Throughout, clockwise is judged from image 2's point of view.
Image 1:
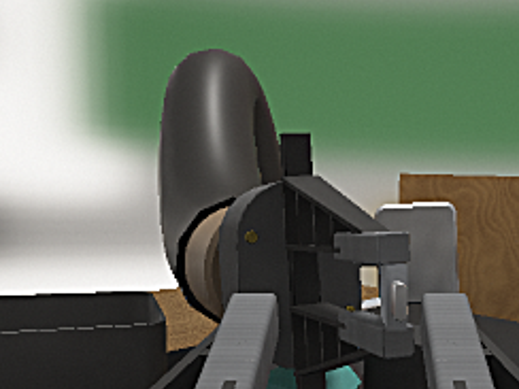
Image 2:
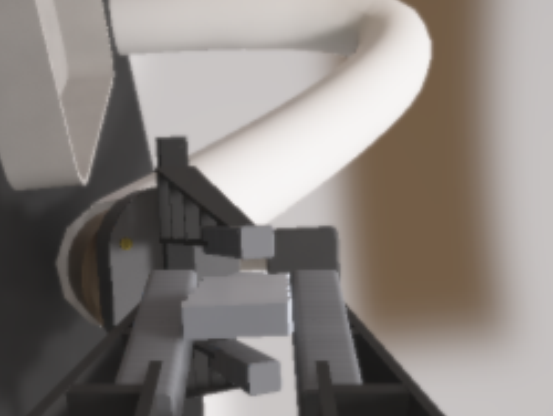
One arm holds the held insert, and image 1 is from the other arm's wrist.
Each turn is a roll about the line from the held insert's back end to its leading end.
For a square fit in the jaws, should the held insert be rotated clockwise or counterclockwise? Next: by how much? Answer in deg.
clockwise, 3°
